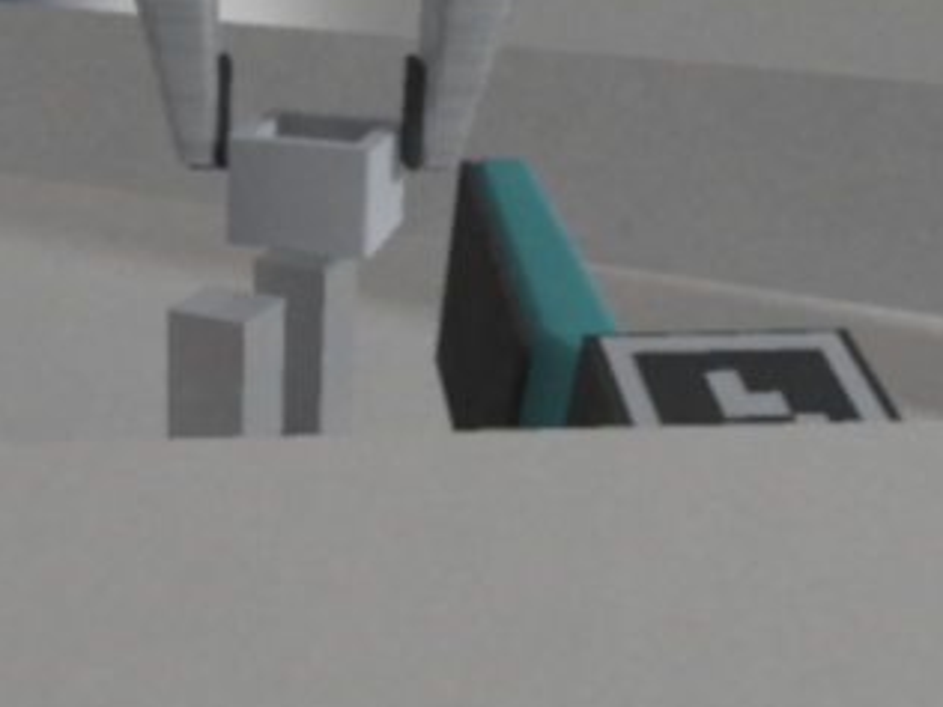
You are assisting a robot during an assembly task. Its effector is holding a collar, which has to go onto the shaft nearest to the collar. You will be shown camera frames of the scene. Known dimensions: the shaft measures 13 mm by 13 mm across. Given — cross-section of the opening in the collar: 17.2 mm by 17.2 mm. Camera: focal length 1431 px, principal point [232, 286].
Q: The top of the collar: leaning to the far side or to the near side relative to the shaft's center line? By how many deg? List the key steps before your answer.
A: If it were straight, the collar would be seen about 74° from end-on
It's seen about 74° from end-on
Its top leans 74 - 74 = 0°
Answer: 0°
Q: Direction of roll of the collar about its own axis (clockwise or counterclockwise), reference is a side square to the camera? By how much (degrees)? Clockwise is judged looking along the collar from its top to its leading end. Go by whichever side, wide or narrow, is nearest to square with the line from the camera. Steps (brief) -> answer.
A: Across its leading end, its midline runs from [248, 225] to [385, 240]
Square to the camera, that would run from [244, 230] to [387, 234]
So it's rolled about 16° clockwise
Answer: clockwise, 16°
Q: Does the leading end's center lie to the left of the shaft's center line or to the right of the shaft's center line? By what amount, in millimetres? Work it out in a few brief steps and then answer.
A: Leading end at [316, 232], shaft at [306, 254]
Gap along the axis ≈ 3.8 mm
Pushed straight on, it lands at [315, 254]
Its miss has a component of 9.1 px right
Scale that way ≈ 6.01 px/mm
Offset = 9.1 / 6.01 = 1.5 mm
Answer: right, 1.5 mm
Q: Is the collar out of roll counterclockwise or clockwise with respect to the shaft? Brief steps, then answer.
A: Across its leading end, its midline runs from [248, 225] to [385, 240]
Matched to the shaft, that would run from [252, 222] to [382, 242]
So it's rolled about 9° counterclockwise
Answer: counterclockwise
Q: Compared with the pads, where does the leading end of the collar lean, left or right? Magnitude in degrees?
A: 0°
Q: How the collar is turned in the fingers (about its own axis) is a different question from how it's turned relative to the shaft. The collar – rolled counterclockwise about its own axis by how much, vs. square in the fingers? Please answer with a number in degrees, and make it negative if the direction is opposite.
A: -22
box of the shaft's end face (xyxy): [253, 239, 357, 271]
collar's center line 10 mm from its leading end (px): [317, 173]
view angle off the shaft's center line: 73°
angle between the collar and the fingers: 1°
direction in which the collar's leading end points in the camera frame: [-0.01, 0.95, 0.32]
